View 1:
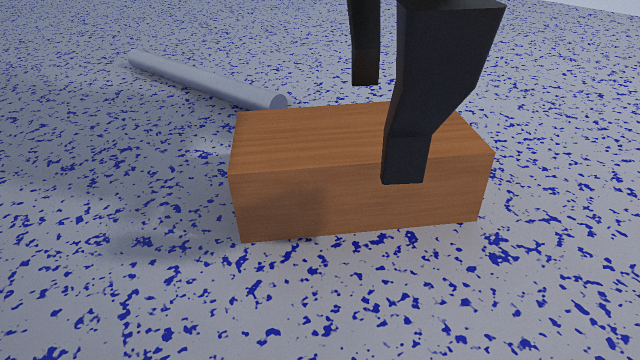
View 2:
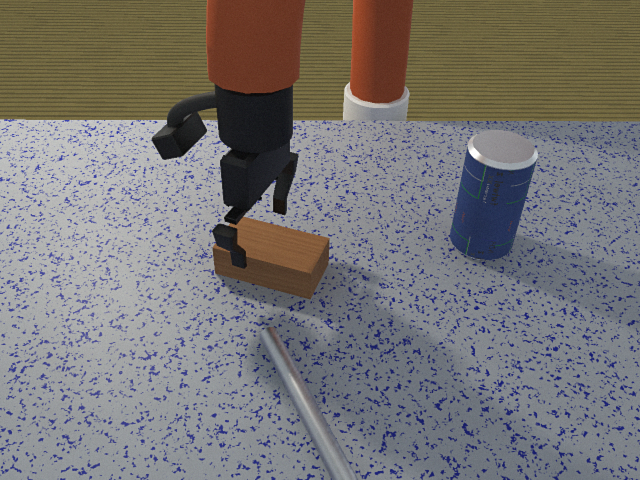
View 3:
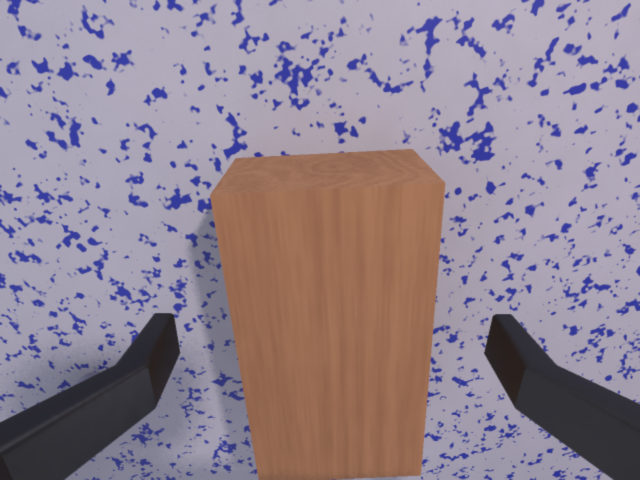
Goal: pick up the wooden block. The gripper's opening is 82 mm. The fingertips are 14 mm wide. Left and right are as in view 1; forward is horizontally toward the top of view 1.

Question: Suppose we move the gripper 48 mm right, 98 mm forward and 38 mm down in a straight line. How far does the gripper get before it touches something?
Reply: About 18 mm
